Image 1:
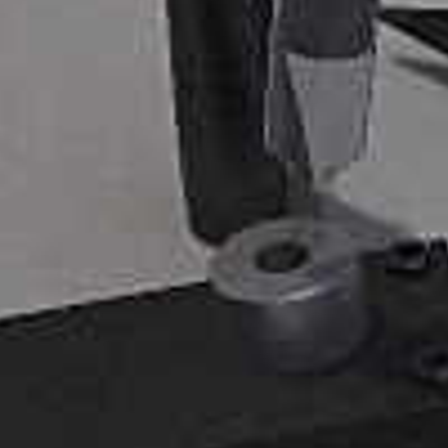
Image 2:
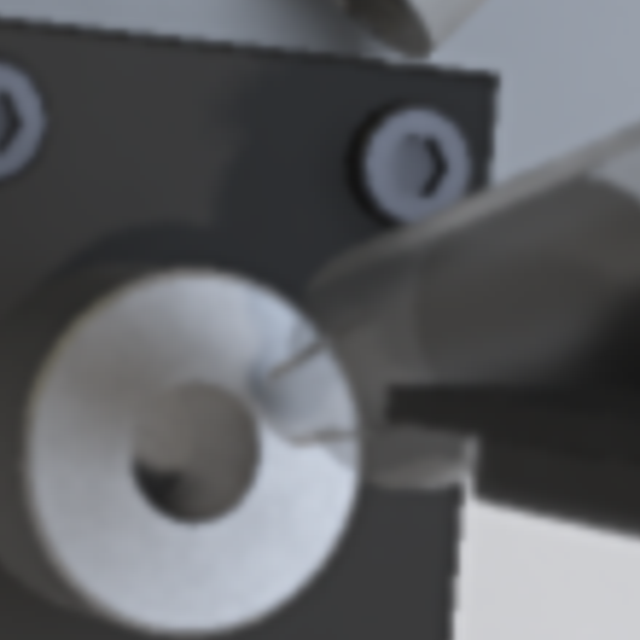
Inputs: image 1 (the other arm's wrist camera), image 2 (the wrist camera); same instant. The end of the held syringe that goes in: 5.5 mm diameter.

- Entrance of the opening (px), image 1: [282, 256]
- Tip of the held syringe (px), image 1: [307, 239]
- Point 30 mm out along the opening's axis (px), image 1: [246, 31]
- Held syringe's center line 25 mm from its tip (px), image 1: [323, 43]
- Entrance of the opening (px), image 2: [195, 453]
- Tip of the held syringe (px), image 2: [301, 402]
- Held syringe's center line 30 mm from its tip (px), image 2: [569, 301]
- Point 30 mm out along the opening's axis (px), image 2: [452, 505]
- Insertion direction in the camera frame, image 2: [-0.33, 0.06, 0.94]
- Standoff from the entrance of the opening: 4.0 mm
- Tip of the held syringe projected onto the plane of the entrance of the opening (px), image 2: [270, 397]
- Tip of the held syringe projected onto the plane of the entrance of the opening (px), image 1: [311, 268]

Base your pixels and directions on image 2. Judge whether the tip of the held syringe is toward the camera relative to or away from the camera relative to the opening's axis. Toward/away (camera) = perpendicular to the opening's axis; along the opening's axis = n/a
Away

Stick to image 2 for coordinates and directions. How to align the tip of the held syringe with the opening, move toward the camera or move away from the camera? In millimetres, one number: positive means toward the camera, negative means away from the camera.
3.4

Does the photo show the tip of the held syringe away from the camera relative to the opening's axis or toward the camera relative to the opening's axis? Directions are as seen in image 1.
Toward
